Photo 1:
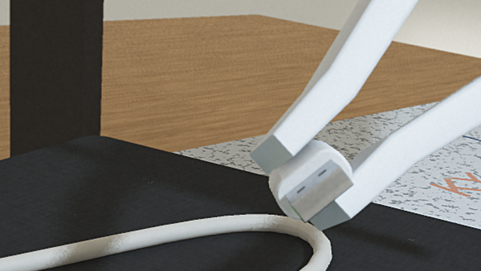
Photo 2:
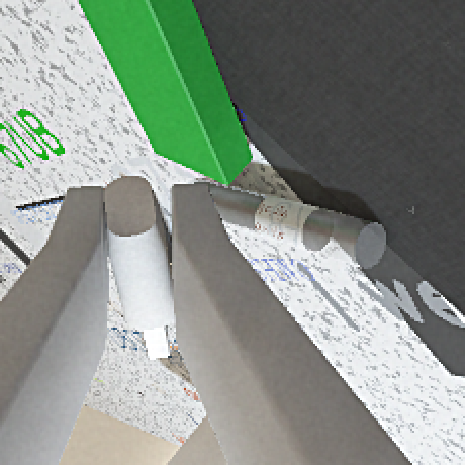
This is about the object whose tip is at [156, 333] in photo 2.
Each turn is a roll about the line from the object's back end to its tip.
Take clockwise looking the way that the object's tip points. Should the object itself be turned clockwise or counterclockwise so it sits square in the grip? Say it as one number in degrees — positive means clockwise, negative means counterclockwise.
5
